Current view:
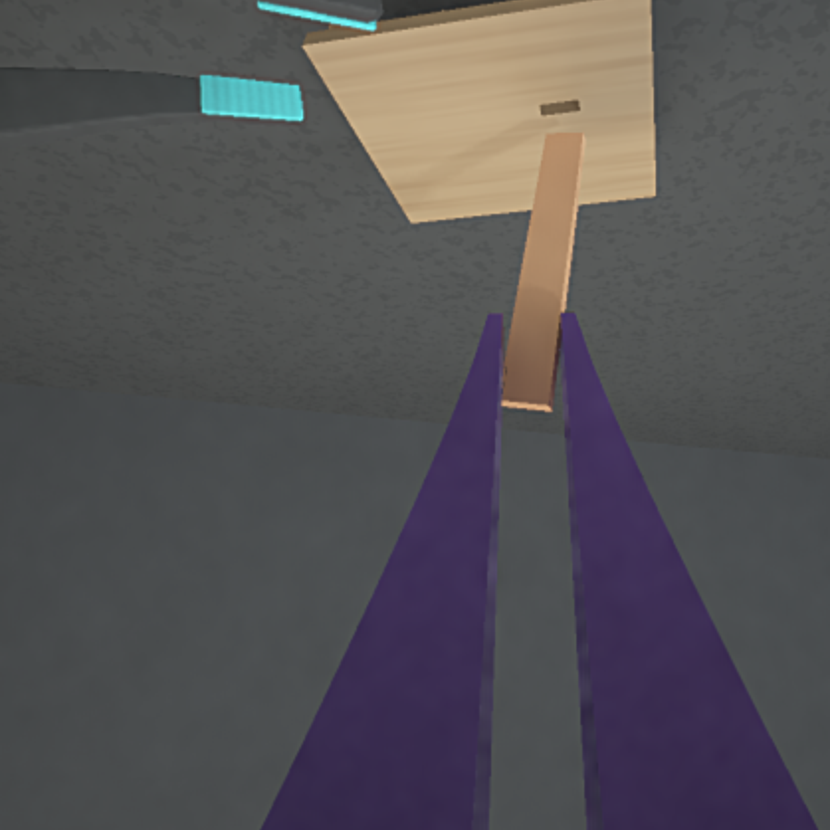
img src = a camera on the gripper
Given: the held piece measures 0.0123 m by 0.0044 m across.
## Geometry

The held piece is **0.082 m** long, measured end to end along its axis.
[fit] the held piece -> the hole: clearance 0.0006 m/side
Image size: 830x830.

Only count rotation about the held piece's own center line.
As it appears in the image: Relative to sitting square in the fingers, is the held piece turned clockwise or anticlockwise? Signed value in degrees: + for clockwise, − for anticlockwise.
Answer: -14

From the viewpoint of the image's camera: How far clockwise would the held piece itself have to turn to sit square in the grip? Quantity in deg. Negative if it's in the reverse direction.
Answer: 14

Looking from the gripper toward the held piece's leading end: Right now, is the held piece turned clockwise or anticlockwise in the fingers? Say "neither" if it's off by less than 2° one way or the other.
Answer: Anticlockwise

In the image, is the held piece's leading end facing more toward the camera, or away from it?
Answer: Away
